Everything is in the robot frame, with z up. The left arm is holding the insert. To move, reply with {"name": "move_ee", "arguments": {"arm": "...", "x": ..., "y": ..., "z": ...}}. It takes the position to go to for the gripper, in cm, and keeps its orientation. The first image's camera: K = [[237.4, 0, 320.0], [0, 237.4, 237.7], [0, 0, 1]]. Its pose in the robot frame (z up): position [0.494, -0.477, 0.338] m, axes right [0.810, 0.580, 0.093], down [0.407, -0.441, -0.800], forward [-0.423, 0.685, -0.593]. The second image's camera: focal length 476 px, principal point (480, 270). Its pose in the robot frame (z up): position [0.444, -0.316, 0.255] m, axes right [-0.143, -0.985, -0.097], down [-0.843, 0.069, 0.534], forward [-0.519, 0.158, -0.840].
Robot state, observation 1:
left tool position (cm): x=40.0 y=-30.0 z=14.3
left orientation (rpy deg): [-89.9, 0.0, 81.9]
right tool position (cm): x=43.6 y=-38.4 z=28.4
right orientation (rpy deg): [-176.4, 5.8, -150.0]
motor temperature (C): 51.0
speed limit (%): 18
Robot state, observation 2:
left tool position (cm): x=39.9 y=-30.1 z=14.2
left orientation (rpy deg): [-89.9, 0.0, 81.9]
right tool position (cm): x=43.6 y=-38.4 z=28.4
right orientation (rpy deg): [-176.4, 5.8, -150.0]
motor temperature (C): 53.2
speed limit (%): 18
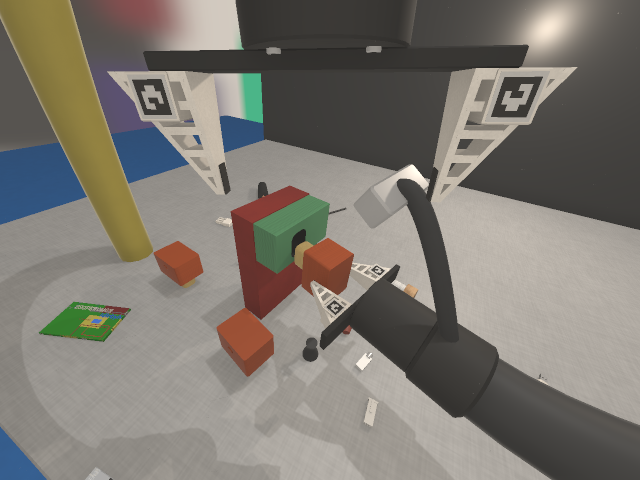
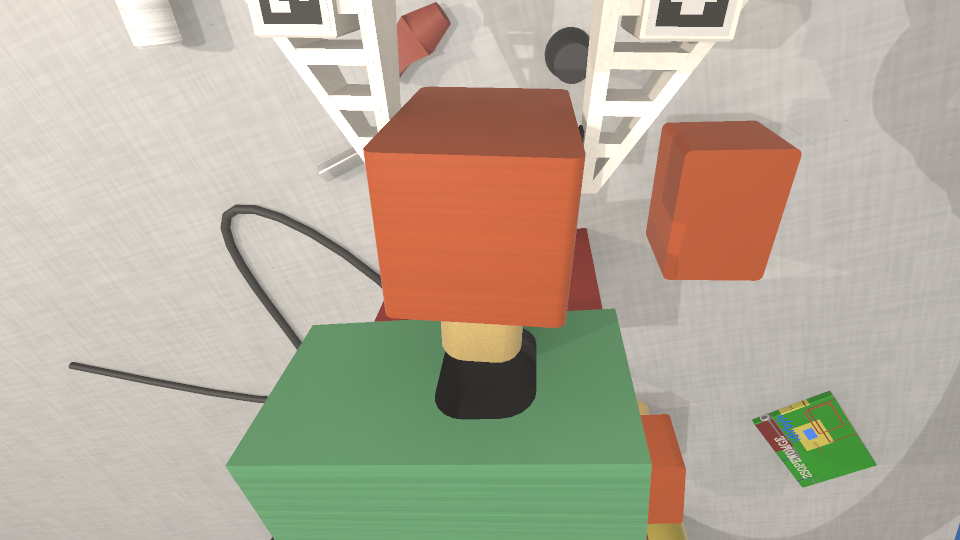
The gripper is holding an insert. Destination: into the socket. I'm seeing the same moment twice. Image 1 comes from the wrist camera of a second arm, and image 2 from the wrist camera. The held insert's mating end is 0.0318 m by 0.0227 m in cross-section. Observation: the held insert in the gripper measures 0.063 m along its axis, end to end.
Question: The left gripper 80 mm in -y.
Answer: {"name": "move_ee", "arguments": {"arm": "left", "x": 39.9, "y": -38.1, "z": 14.2}}
